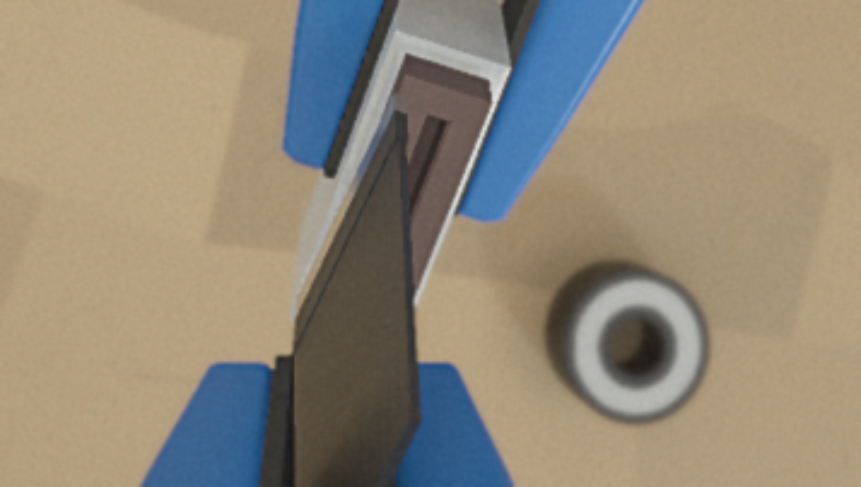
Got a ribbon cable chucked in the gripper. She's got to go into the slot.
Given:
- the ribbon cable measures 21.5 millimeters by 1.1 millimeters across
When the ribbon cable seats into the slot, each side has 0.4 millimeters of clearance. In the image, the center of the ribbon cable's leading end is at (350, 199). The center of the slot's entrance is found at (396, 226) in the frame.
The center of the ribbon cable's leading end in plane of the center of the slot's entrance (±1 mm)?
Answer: Yes
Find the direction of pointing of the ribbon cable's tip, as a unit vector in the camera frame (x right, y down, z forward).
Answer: [0.00, -0.24, 0.97]
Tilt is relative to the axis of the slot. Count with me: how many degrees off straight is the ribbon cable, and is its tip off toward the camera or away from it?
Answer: 3 degrees, away from the camera.
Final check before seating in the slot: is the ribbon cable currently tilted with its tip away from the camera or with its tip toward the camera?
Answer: It is tilted with its tip 3° away from the camera.
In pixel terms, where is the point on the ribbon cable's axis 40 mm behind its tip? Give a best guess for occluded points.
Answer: (341, 468)
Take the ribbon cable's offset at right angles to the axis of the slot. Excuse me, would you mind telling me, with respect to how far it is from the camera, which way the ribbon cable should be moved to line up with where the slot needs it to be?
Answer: Farther from the camera
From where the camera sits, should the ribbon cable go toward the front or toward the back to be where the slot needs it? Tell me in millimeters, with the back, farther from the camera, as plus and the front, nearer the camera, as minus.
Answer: +3 mm
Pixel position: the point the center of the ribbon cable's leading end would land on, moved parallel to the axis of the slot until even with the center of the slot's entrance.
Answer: (350, 194)
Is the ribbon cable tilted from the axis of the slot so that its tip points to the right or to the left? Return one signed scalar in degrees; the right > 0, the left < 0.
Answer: -1
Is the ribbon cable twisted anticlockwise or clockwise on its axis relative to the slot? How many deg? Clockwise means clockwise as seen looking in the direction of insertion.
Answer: Clockwise, 5°
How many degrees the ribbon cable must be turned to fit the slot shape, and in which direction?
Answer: 5° counterclockwise
